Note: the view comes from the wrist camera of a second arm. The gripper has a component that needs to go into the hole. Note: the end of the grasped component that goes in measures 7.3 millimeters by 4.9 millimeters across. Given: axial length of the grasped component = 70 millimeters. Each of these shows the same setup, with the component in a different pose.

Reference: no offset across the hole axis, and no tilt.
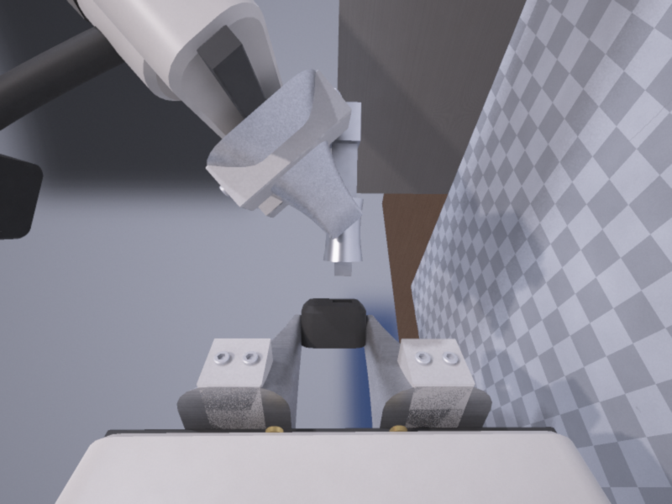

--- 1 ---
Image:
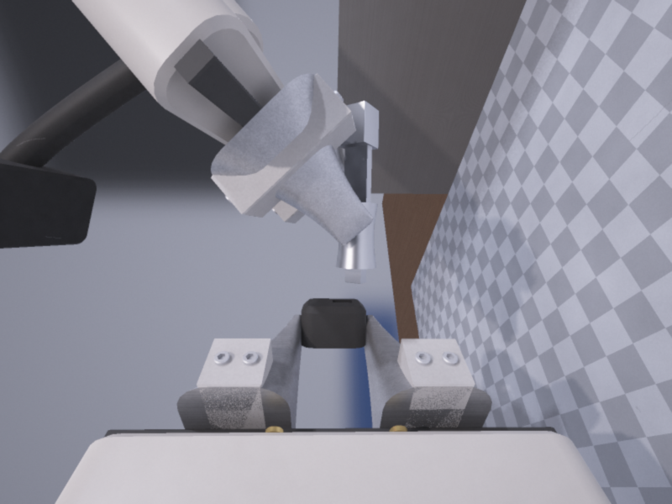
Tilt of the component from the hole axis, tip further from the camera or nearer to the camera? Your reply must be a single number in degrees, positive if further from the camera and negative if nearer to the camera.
+0.4

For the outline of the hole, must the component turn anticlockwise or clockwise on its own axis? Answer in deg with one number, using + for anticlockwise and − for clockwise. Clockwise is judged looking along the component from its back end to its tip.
+35.1
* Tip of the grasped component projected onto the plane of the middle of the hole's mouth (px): (355, 303)
